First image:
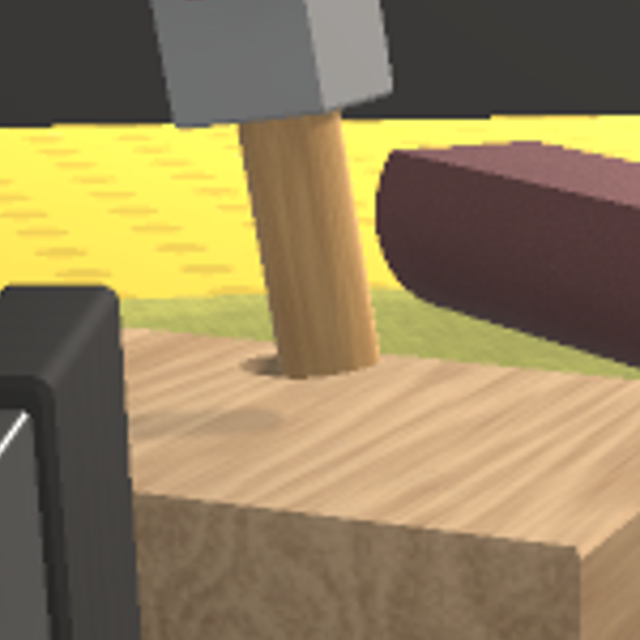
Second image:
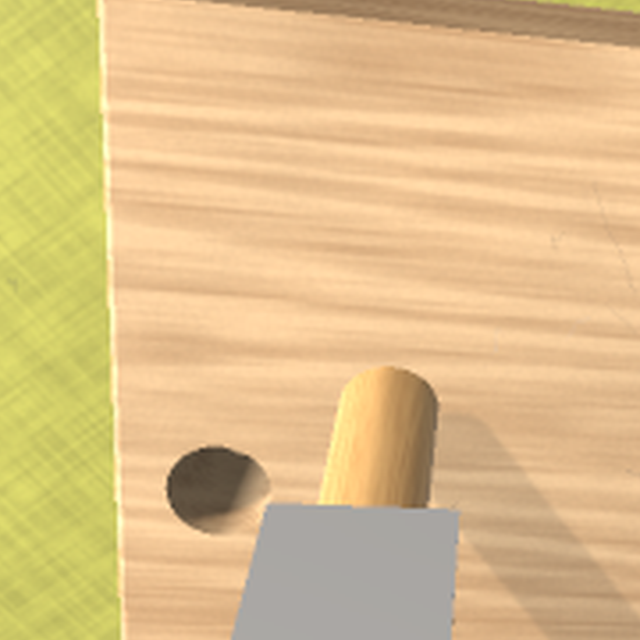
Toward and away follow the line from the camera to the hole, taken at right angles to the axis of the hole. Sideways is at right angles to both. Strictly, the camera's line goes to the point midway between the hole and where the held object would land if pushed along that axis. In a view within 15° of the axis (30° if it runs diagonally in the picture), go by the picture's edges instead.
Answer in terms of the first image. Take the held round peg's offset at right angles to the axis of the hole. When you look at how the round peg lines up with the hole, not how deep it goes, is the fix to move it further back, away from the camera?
Yes
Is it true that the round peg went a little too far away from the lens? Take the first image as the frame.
No
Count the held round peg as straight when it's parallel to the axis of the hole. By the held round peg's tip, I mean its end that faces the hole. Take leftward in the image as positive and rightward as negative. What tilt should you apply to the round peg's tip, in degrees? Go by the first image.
9°
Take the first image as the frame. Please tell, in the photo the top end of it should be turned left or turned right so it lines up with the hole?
right
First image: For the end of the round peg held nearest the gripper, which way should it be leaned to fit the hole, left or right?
right
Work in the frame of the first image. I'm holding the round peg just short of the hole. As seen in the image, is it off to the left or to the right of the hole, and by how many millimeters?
To the right, 5.0 mm
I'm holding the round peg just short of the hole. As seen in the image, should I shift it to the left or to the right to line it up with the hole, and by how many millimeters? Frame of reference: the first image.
To the left, 5.0 mm
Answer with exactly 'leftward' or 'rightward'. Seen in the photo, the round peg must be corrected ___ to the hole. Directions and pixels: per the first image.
leftward
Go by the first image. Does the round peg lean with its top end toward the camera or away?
away
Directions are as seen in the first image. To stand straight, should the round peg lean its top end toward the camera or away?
toward
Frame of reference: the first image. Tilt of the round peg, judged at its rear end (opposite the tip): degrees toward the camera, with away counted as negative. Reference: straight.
-3°
